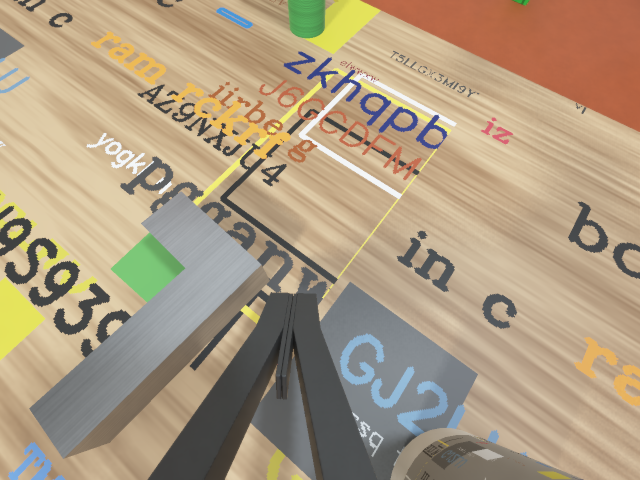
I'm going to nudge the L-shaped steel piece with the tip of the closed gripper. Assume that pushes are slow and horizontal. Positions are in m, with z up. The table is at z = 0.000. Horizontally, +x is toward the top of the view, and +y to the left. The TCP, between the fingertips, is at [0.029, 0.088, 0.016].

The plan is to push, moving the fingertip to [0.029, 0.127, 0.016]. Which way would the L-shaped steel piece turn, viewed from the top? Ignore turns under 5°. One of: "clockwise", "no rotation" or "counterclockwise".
counterclockwise

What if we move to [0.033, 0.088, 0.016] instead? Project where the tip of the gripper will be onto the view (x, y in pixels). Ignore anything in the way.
[293, 293]
